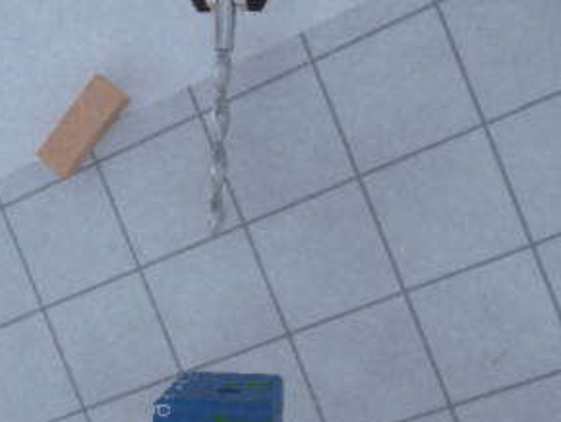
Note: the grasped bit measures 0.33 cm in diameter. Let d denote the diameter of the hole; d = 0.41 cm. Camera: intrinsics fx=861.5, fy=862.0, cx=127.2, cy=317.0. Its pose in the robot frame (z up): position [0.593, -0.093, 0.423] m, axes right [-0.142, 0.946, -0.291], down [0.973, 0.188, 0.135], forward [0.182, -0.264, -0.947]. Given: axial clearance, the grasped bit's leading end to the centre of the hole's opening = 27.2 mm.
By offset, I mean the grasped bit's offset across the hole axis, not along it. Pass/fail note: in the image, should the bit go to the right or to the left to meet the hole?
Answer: To the right
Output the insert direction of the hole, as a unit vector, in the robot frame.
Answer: [0.99, 0.16, 0.01]
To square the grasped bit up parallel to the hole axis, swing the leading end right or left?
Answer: Right
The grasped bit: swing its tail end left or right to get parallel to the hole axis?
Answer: Left
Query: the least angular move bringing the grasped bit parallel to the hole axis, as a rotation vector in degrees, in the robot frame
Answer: [0, 0, 3]
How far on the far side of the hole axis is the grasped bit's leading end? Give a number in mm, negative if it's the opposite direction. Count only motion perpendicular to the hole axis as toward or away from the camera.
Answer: 3.3
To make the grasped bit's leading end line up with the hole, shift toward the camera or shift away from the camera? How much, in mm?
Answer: Toward, 3.3 mm
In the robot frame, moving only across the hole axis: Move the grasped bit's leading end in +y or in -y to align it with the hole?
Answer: +y
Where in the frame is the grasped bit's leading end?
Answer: (215, 235)
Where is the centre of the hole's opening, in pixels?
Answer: (229, 390)
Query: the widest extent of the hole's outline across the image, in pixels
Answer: 23 px
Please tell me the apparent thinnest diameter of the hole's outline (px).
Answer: 5 px
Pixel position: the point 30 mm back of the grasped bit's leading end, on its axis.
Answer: (223, 59)
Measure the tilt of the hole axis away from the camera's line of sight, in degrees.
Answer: 77.9°
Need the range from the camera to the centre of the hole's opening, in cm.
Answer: 15.4 cm
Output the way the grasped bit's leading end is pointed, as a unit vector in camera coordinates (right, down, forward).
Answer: [-0.03, 0.99, 0.14]
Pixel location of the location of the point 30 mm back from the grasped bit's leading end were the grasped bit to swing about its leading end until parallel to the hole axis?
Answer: (215, 60)
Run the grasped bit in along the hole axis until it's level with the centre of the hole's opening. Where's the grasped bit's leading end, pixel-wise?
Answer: (214, 386)
